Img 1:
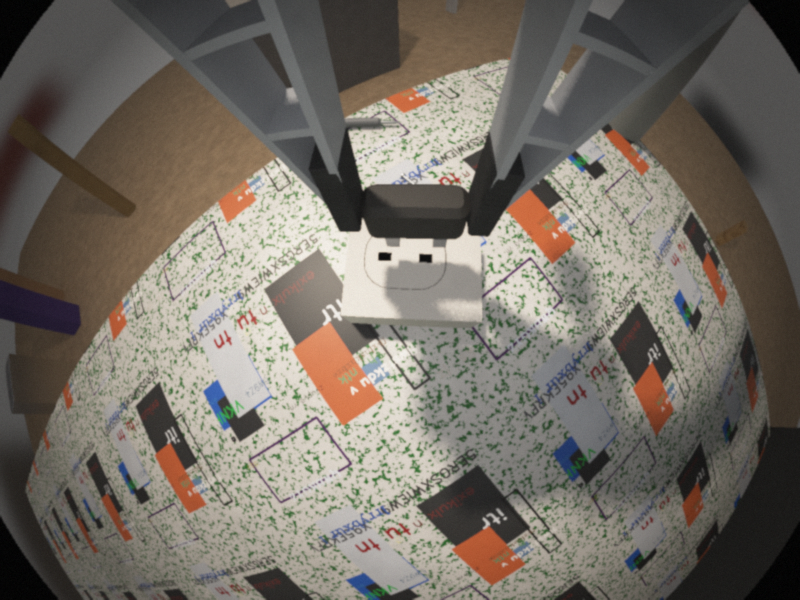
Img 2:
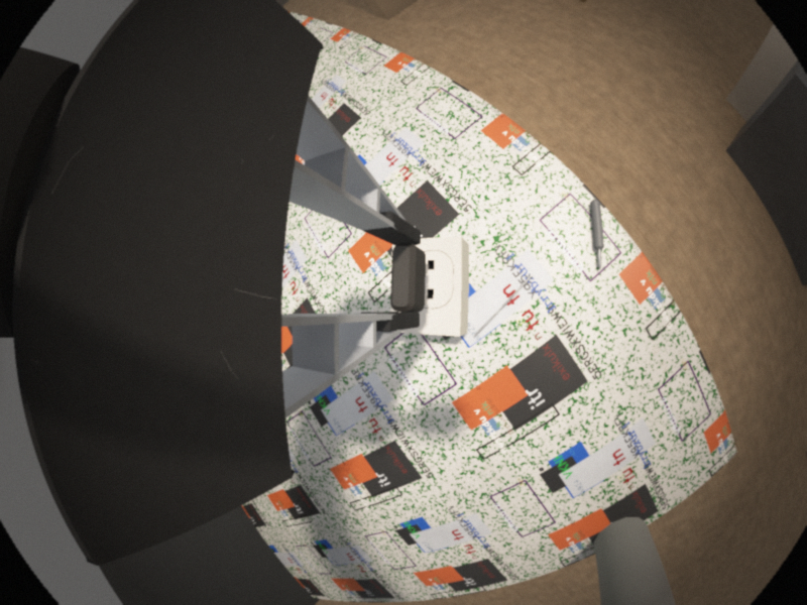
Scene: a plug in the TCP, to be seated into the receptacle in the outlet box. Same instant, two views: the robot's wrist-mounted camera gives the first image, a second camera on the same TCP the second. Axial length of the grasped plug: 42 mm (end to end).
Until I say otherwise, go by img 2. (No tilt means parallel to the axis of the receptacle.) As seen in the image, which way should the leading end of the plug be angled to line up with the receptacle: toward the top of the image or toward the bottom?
top
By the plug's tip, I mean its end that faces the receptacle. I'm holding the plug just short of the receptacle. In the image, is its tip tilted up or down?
Down
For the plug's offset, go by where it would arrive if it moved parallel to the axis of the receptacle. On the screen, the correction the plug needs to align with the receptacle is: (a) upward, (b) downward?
(a) upward
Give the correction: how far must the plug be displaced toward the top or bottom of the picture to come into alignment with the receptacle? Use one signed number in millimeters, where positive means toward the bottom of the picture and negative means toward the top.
-5 mm
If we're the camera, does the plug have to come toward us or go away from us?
away from us
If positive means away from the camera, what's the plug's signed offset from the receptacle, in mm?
-3 mm
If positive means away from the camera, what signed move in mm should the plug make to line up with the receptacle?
+3 mm
